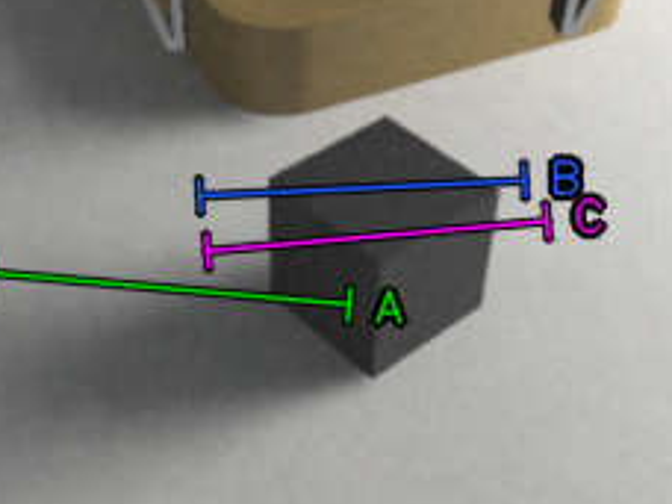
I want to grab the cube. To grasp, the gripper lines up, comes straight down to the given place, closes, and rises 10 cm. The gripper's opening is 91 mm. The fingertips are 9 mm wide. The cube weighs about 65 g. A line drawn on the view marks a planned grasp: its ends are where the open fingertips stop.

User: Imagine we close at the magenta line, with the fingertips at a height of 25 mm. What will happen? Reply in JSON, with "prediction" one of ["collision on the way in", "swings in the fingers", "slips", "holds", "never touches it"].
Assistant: {"prediction": "holds"}
